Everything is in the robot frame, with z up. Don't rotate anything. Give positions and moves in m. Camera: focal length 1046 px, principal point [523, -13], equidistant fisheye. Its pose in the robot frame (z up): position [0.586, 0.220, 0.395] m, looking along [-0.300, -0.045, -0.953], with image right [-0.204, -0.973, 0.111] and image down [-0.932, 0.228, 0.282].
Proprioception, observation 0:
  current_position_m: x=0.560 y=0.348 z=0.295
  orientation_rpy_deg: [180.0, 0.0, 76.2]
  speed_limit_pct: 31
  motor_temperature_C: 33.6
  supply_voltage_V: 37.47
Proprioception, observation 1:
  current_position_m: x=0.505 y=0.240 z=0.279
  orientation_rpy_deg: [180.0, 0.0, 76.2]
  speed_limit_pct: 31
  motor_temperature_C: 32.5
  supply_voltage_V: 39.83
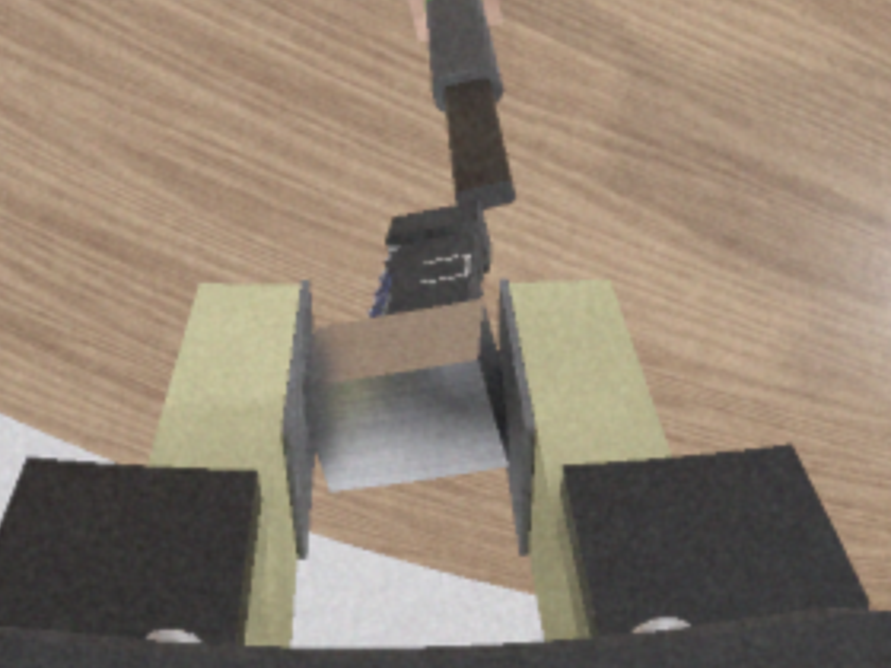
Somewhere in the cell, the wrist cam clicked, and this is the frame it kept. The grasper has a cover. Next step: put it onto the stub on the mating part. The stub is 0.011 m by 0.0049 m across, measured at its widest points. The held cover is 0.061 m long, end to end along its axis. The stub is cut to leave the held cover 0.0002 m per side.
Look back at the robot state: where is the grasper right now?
x=0.505 y=0.240 z=0.279

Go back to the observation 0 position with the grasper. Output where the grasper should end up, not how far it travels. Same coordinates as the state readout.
x=0.560 y=0.348 z=0.295

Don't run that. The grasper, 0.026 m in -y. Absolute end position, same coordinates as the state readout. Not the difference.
x=0.505 y=0.214 z=0.279
